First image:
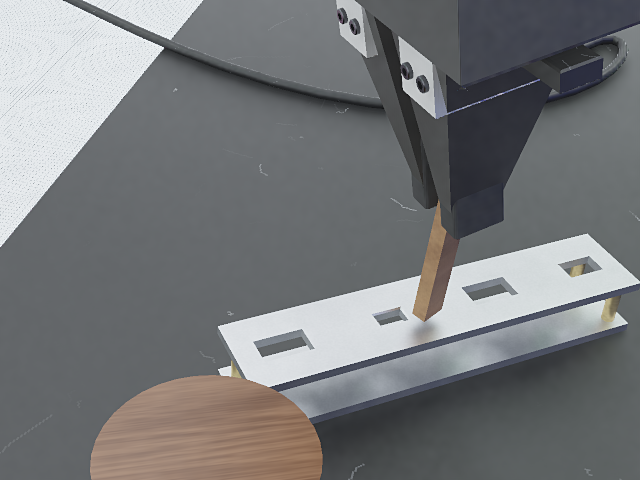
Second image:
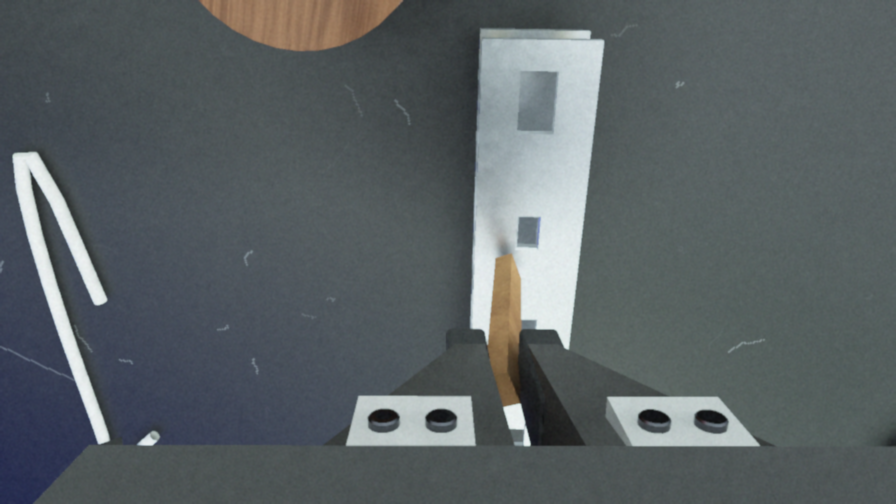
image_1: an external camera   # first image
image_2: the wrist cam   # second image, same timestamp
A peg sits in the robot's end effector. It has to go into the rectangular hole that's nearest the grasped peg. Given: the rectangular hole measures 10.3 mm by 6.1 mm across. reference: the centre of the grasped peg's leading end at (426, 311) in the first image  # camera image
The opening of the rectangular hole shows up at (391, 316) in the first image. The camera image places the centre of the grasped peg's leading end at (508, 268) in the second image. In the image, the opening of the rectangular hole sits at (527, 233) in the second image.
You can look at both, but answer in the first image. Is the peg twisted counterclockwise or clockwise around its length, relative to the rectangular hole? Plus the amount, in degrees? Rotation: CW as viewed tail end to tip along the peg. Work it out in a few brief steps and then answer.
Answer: Across its tip, its midline runs from (420, 307) to (432, 316)
Matched to the rectangular hole, that would run from (423, 306) to (430, 317)
So it's rolled about 22° counterclockwise
Final answer: Counterclockwise, 22 deg
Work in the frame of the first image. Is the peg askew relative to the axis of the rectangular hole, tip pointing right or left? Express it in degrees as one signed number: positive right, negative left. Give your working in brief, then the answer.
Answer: Tip at (426, 311)
30 mm back along its center line: (443, 245)
If it were straight, that would be at (438, 240)
The difference has a component of 5.6 px right
At about 3.14 px/mm, that's 5.6 / 3.14 = 1.8 mm
Its tail end leans asin(1.8 / 30) = 3° that way, so its tip points left
Final answer: -3
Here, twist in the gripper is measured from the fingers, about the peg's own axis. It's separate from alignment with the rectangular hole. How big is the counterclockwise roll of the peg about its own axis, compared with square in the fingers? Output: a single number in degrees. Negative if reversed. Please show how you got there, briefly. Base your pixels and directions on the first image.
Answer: Across its tip, its midline runs from (420, 307) to (432, 316)
Square in the fingers, that would run from (423, 306) to (430, 317)
So it's rolled about 22° counterclockwise
Final answer: +22
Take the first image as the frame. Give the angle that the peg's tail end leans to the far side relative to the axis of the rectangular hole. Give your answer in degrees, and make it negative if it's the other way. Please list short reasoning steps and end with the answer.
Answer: If it were straight, the peg would be seen about 50° from end-on
It's seen about 47° from end-on
Its tail end leans 50 - 47 = 3° to the near side, so its tip points to the far side
Final answer: -3
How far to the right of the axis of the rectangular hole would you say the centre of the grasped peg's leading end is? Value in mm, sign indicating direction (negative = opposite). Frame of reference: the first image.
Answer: +11.7
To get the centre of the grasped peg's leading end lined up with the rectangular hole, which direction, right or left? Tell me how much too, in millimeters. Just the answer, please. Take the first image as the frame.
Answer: Left, 11.7 mm
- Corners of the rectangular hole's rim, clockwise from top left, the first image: (373, 314), (400, 307), (408, 318), (382, 325)
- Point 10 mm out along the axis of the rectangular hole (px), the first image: (394, 294)
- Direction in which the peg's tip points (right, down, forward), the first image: [-0.11, 0.75, 0.65]
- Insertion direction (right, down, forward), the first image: [-0.06, 0.80, 0.59]
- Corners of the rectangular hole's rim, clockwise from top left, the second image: (518, 217), (539, 218), (536, 248), (516, 248)
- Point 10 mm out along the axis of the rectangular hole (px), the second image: (531, 247)
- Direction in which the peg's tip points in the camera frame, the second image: [0.11, -0.45, 0.89]
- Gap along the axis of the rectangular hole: 3.5 mm
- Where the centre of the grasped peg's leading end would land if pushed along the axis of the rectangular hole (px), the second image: (507, 263)
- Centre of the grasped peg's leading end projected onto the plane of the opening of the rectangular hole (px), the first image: (425, 319)
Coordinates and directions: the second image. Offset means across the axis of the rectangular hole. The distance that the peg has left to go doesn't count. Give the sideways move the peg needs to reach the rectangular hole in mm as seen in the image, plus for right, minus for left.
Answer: +7.7 mm
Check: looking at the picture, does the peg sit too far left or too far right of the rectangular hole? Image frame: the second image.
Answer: Too far left
